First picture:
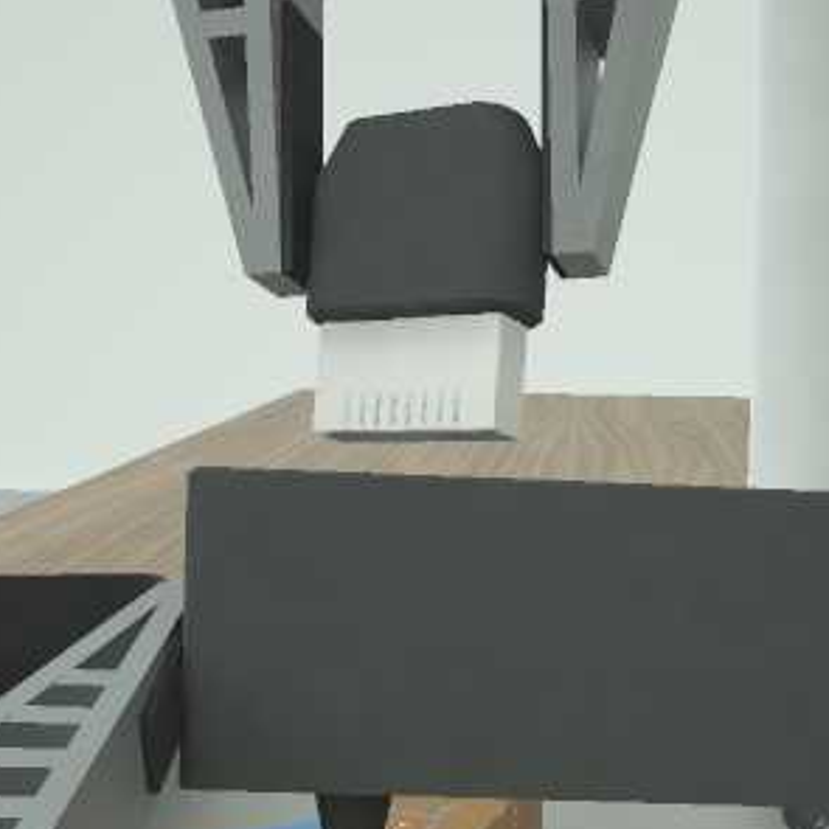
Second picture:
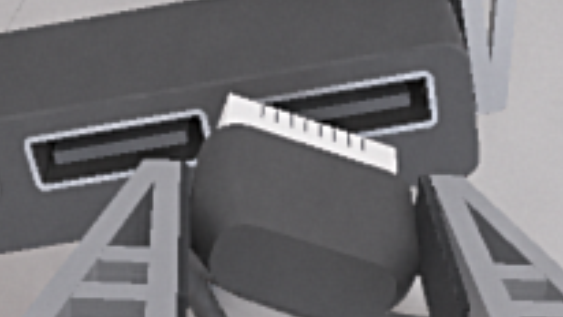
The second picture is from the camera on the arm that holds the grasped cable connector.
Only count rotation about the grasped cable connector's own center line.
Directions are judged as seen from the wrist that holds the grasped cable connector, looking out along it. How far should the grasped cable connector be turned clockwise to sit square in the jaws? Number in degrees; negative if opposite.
-14
